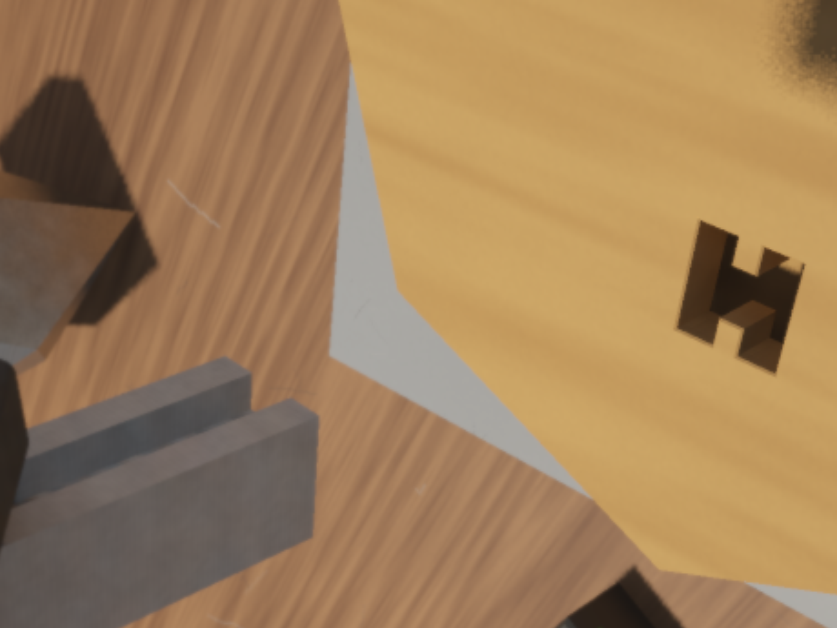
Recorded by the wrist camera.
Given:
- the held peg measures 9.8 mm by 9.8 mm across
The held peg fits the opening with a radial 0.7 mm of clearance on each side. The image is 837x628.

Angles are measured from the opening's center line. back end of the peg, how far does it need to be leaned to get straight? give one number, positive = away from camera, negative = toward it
-3.2°

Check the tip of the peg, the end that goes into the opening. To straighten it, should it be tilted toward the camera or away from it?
Away from it

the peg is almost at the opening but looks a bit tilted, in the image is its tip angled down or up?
its tip is angled down.

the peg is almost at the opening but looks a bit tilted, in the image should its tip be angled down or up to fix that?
its tip should be angled up.

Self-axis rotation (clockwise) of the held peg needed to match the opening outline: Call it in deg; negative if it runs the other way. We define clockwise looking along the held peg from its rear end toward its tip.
0.7

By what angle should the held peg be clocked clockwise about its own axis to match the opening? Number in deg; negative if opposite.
0.7

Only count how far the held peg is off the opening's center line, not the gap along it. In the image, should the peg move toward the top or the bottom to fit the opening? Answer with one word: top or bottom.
bottom

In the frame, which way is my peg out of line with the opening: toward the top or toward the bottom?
top
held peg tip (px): [269, 446]
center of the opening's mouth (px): [737, 298]
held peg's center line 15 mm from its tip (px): [88, 522]
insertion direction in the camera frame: [0.67, -0.40, 0.63]
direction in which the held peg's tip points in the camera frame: [0.72, -0.37, 0.59]
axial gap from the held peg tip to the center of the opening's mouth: 56.3 mm
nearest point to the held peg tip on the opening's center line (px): [304, 528]
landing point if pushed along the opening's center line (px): [713, 234]
